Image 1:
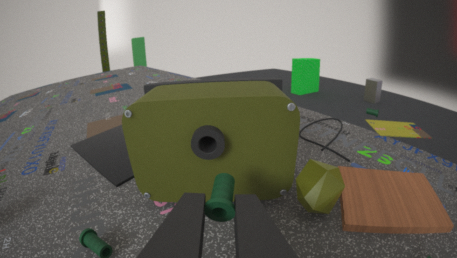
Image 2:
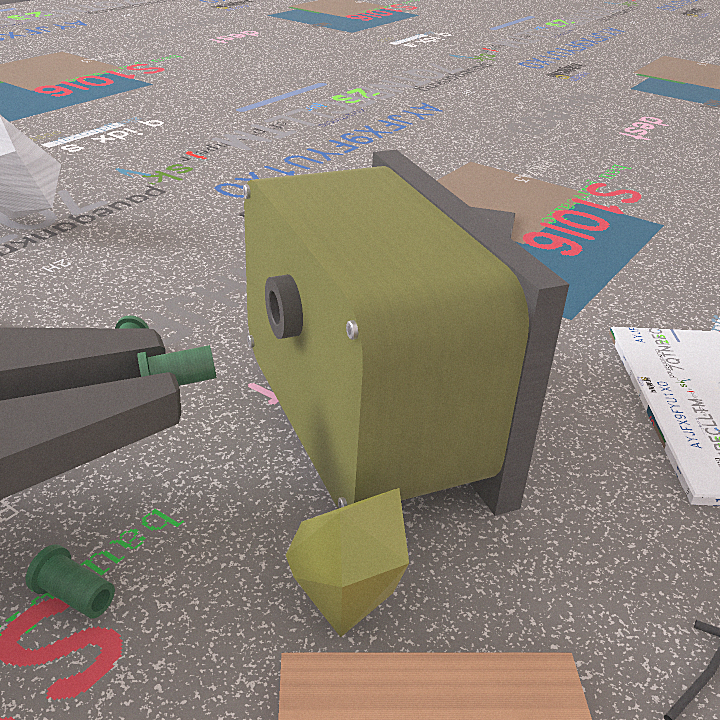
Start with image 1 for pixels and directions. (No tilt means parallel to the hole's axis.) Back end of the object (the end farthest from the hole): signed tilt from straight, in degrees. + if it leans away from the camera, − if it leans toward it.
7.0°
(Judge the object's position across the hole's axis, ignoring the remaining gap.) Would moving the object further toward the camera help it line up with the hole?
Yes
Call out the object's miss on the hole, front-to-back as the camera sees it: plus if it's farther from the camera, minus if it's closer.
+7 mm
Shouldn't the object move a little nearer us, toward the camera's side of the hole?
Yes
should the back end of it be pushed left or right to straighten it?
right
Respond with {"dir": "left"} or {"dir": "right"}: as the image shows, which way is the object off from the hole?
{"dir": "right"}
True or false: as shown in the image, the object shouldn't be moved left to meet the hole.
False
